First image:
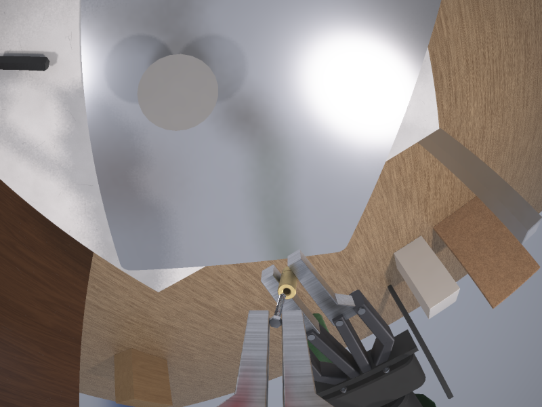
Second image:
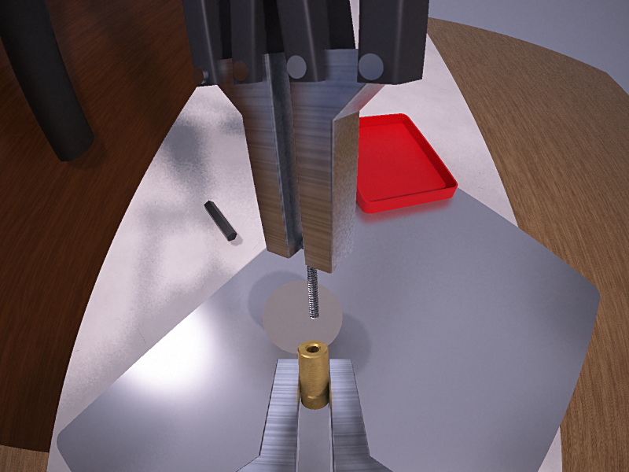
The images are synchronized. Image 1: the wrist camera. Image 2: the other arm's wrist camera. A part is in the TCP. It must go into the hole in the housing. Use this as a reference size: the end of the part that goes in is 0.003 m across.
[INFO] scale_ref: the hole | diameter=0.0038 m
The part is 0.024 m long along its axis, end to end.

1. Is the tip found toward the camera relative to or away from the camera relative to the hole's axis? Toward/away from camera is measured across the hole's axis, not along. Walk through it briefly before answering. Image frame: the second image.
The second image: tip at (314, 316), hole at (312, 348)
The first image: tip at (282, 295), hole at (286, 291)
Let g be the gap along the axis, d the offset away from the second image's camera, and s the offset to the right in the second image
s ≈ 0.8 mm
In the second image it looks 9.4 mm out along the axis: 0.81 g + 0.59 d = 9.4
In the first image it looks 2.2 mm out along the axis: 0.48 g - 0.64 d - 0.6 s = 2.2
Solving: g = 9.5 mm, d = 2.9 mm
So: away
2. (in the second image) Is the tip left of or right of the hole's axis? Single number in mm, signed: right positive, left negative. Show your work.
Tip at (314, 316), hole at (312, 348)
Gap along the axis ≈ 9.5 mm
Pushed straight in, it lands at (315, 342)
Its miss has a component of 2.5 px right
Scale that way ≈ 3.23 px/mm
Offset = 2.5 / 3.23 = 0.8 mm
So: 0.8
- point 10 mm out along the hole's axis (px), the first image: (284, 301)
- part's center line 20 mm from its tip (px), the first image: (276, 318)
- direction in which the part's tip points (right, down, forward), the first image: [0.16, -0.17, 0.97]
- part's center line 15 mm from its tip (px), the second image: (312, 270)
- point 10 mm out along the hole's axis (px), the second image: (311, 320)
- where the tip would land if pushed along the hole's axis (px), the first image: (284, 286)
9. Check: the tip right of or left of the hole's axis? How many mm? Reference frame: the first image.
left, 1.5 mm
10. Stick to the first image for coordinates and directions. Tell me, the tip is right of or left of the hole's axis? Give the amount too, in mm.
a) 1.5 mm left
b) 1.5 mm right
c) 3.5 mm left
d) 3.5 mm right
a
